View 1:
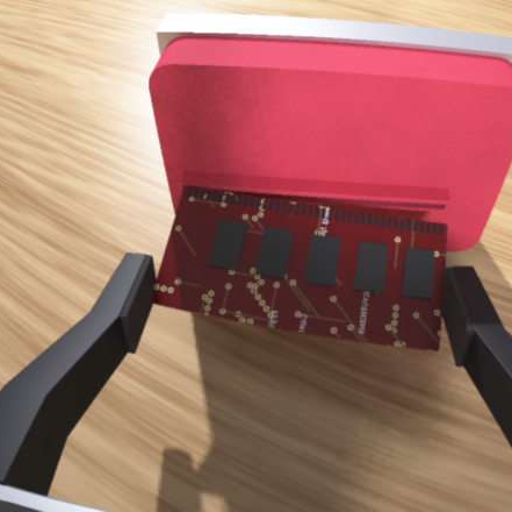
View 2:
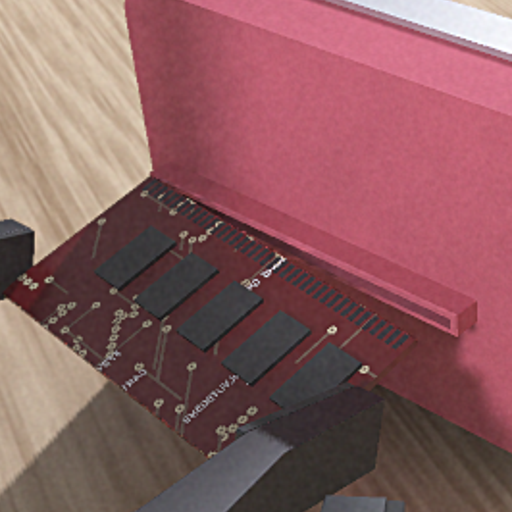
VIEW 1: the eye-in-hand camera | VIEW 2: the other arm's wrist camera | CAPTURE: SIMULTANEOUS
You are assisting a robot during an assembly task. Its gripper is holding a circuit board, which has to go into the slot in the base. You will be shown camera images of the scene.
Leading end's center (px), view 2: [272, 252]
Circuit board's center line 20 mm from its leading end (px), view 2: [195, 317]
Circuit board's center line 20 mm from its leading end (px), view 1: [303, 267]
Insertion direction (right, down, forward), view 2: [0.62, -0.43, 0.65]

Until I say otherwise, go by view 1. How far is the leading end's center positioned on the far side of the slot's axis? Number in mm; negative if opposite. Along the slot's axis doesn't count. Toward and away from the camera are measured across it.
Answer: -1

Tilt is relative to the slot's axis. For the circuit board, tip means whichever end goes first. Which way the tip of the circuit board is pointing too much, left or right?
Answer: It points too much to the right.
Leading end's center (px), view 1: [314, 206]
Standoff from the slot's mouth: 4 mm

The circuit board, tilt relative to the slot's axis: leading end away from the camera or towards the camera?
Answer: Towards

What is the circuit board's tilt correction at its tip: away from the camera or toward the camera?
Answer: The tip needs 16.3° away from the camera.
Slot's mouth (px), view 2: [289, 248]
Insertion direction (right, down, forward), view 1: [0.07, -0.68, 0.73]
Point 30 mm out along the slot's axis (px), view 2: [171, 320]

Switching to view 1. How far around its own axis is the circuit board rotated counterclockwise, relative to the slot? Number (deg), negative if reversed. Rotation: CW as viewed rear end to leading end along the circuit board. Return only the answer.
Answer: 0.0
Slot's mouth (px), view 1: [314, 199]
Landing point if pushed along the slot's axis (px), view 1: [314, 196]
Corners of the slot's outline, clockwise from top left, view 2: [156, 181], [444, 316], [445, 326], [157, 190]
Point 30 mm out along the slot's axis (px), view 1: [308, 278]
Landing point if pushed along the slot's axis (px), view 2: [288, 242]

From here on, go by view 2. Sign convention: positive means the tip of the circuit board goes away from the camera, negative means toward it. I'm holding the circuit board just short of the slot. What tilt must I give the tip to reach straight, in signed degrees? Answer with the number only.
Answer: 14.8
